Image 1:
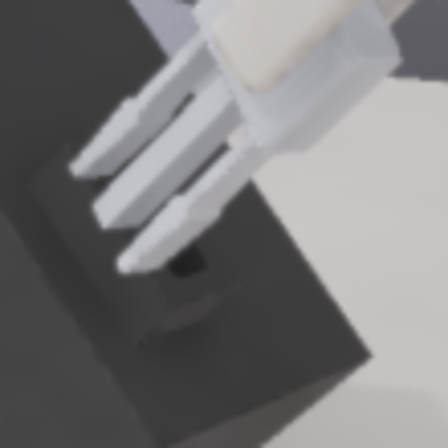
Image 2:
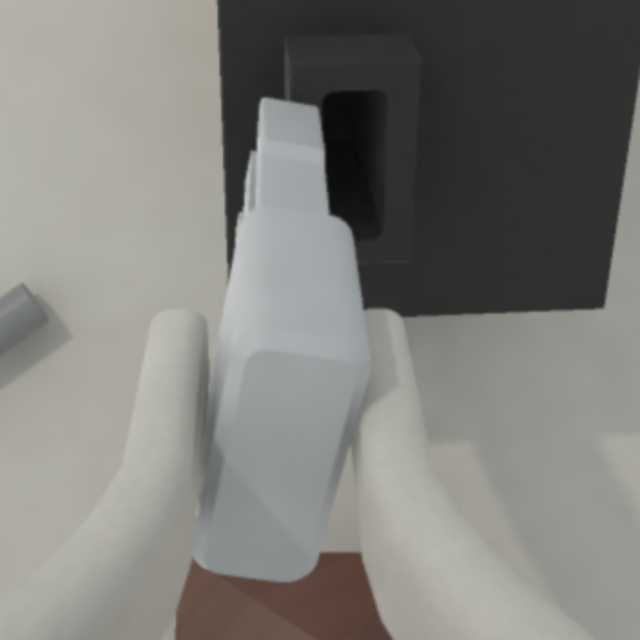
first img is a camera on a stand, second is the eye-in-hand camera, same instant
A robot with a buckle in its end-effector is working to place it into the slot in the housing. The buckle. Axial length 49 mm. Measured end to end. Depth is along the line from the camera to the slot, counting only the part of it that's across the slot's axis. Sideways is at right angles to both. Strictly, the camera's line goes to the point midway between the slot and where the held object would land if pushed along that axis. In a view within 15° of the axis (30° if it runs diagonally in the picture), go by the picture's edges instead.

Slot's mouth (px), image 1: (153, 214)
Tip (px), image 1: (114, 217)
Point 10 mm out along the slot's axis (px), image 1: (199, 171)
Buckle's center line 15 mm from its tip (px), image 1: (179, 151)
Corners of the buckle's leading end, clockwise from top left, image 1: (70, 166), (106, 163), (158, 268), (122, 272)
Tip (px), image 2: (276, 167)
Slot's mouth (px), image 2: (353, 168)
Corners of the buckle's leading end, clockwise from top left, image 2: (261, 97), (319, 107), (290, 234), (236, 225)
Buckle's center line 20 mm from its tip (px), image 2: (276, 257)
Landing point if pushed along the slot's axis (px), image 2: (276, 163)
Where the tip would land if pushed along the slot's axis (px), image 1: (108, 222)
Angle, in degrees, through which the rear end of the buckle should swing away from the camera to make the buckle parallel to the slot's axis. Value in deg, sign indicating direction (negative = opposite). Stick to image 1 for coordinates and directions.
+3
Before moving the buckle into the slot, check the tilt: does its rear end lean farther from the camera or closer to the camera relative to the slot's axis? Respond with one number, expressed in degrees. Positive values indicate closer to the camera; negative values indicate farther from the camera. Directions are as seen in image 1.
+3
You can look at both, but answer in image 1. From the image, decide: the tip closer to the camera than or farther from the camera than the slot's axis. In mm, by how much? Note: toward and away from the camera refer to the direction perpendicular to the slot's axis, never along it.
8.7 mm closer
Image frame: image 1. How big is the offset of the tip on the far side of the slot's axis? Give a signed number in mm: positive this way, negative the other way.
-8.7
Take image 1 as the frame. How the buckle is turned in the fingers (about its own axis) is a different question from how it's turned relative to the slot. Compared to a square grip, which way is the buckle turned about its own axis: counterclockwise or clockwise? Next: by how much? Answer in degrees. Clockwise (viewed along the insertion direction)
11° clockwise
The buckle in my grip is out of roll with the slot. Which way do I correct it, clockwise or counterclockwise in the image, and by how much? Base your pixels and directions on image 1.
Counterclockwise, by 11°.
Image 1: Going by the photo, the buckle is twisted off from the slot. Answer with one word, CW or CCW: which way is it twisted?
CW
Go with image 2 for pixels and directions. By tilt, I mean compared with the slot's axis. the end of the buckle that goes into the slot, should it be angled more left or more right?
left
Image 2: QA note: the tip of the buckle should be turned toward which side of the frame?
Left
